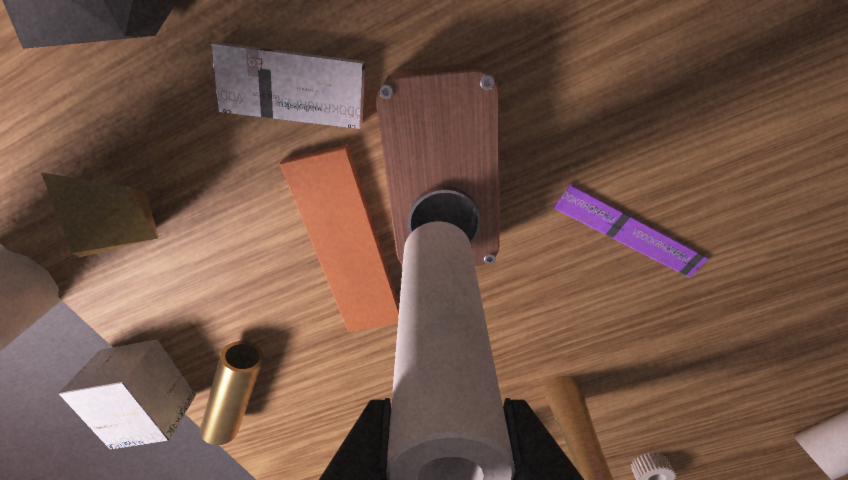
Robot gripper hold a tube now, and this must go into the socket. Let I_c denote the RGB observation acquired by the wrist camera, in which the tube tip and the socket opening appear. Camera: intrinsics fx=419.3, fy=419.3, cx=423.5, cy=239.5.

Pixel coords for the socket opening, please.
[444, 223]

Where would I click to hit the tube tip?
[437, 251]

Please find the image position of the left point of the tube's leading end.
[404, 254]

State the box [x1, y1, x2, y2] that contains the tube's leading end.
[404, 221, 470, 279]

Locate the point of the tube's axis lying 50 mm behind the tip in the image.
[441, 315]

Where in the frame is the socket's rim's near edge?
[442, 192]

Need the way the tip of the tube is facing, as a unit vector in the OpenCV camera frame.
[0.00, -0.48, 0.88]

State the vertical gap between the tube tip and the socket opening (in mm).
10.2 mm

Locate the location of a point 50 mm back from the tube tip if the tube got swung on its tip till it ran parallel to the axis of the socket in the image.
[441, 315]

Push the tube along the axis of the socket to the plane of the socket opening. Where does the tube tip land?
[437, 241]

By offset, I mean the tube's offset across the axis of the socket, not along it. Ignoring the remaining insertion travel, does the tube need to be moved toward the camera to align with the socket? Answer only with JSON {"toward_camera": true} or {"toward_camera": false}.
{"toward_camera": true}
